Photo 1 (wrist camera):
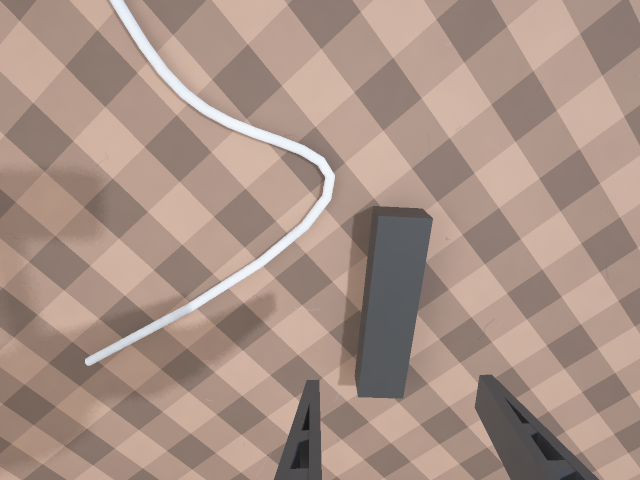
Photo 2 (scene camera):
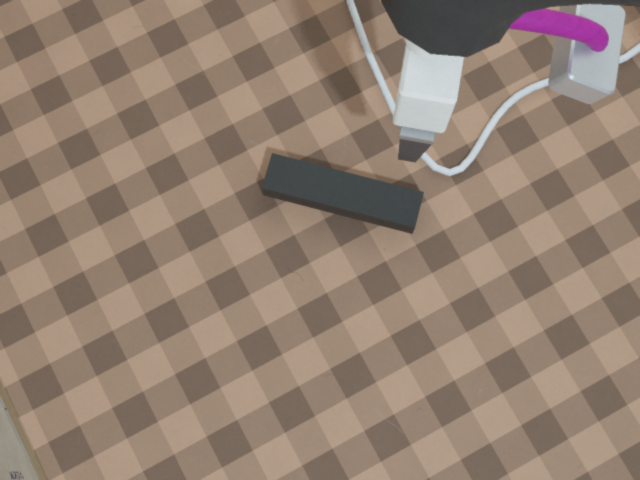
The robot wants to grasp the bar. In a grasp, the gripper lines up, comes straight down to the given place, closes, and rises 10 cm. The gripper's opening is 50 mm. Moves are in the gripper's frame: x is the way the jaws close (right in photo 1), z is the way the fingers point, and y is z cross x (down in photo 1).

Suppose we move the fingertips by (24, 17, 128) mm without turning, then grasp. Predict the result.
It's held firmly, and lifts cleanly.

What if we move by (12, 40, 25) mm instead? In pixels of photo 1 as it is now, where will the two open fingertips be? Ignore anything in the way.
(350, 428) and (470, 424)

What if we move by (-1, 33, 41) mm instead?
(316, 389) and (428, 385)
